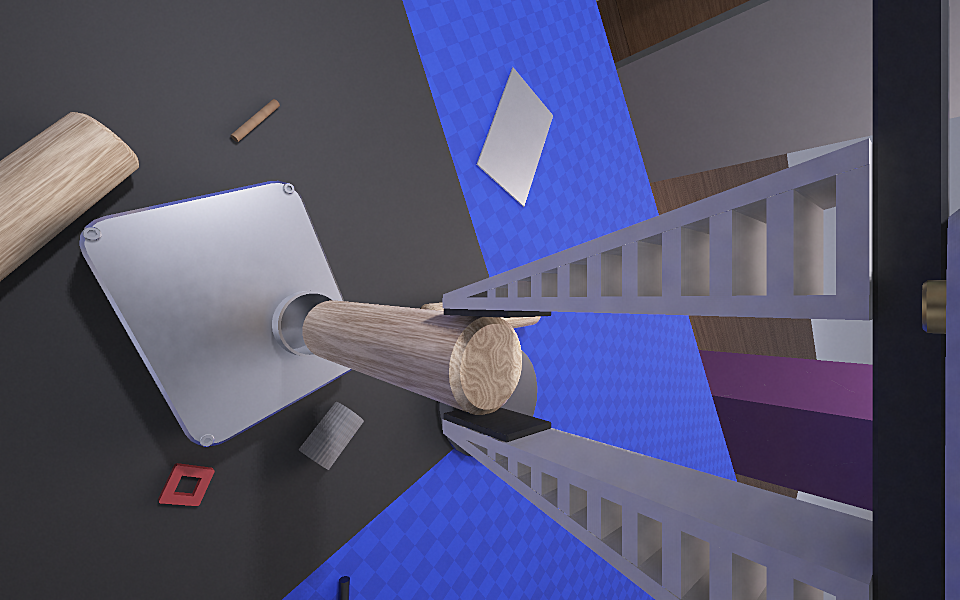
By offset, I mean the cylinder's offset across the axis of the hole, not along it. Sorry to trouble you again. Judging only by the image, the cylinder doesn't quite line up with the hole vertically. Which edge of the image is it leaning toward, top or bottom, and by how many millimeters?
Bottom, 1.4 mm
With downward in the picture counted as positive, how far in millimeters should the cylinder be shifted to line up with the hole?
-1.4 mm
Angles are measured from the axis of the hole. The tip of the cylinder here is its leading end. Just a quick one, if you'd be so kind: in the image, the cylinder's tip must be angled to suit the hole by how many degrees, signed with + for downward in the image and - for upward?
+2°
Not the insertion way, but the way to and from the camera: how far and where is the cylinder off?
2.5 mm too far from the camera
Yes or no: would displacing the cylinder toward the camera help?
Yes
